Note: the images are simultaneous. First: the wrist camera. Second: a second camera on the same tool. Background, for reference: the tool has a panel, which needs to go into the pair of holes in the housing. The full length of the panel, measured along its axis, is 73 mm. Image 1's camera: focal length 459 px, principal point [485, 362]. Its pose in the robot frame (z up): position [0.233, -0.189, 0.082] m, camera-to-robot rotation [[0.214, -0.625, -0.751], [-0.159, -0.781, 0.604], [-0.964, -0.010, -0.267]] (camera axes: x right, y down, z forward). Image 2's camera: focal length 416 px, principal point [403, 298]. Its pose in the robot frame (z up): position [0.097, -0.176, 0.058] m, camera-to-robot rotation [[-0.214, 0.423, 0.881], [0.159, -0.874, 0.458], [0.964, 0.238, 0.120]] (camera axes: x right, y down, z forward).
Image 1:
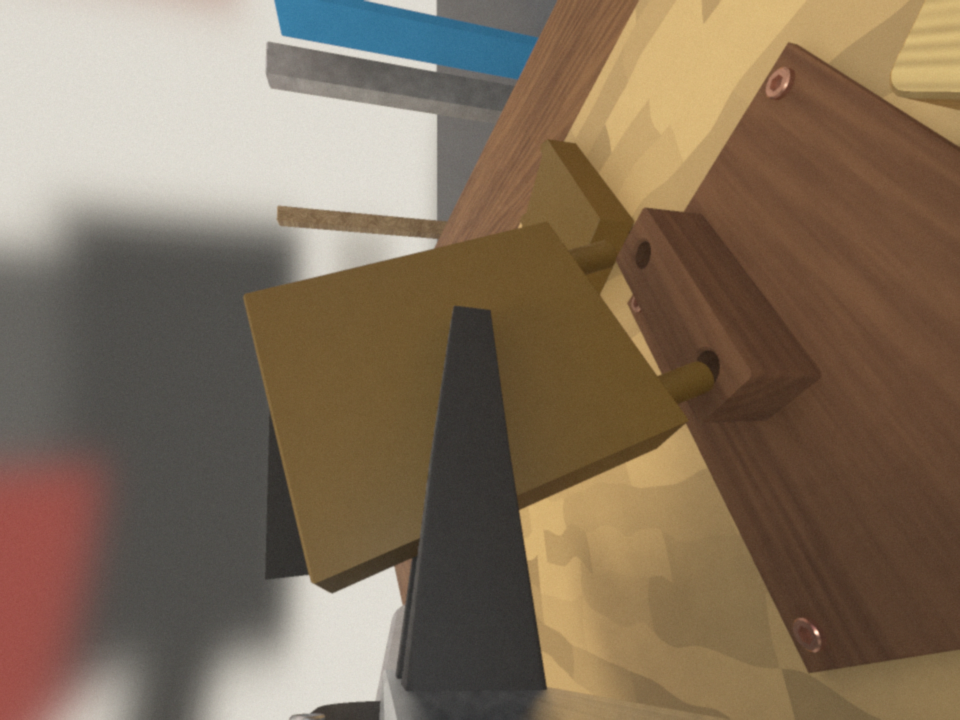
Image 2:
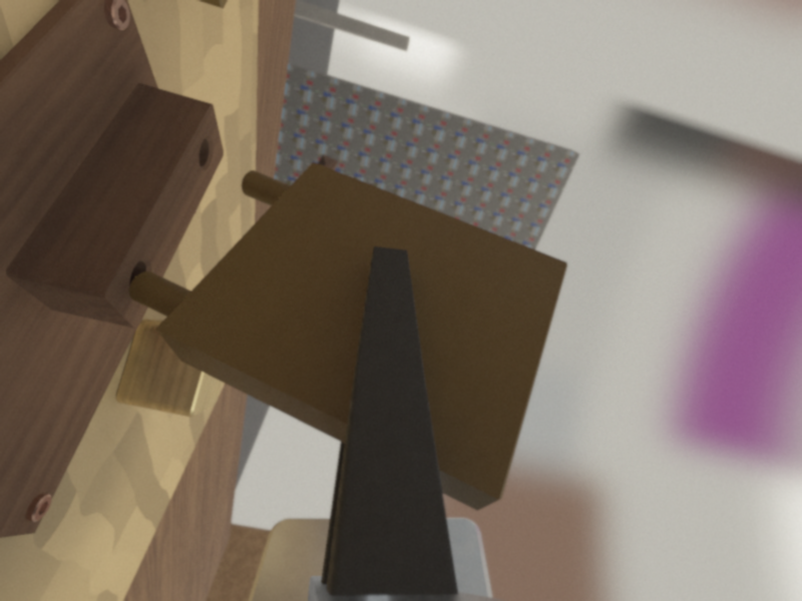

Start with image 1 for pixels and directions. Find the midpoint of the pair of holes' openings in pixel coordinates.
[669, 305]

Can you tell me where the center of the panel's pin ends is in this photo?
[652, 309]

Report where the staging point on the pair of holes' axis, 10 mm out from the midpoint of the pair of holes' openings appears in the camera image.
[628, 303]

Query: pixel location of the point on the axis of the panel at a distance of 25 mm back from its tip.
[546, 345]

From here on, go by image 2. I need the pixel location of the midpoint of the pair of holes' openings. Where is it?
[176, 210]

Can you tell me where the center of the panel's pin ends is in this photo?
[199, 228]

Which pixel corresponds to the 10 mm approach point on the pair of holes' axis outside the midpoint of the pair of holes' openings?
[224, 222]

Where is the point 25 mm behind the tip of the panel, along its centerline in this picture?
[303, 274]

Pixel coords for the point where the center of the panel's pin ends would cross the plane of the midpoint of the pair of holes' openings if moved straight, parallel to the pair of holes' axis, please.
[172, 221]

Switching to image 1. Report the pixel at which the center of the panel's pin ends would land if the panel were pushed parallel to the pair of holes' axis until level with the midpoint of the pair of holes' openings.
[675, 311]

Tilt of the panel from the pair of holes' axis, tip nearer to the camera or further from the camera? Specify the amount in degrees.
5° further

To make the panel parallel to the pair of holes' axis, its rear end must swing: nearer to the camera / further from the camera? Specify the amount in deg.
5° further

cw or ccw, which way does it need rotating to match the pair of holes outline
ccw

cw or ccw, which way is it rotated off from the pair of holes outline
cw

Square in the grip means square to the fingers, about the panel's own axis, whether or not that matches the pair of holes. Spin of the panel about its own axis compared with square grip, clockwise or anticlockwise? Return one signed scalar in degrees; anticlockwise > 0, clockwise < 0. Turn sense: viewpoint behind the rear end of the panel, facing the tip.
+1

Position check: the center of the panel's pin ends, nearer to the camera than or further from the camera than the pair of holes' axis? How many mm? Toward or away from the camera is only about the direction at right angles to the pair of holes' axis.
2 mm nearer

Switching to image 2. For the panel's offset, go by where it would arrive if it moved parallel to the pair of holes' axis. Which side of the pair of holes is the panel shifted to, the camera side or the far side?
The camera side, 1 mm.

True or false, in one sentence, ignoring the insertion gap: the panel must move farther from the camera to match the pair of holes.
True, it must move farther from the camera.

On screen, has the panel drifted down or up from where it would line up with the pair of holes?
Down

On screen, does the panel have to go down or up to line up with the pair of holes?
Up
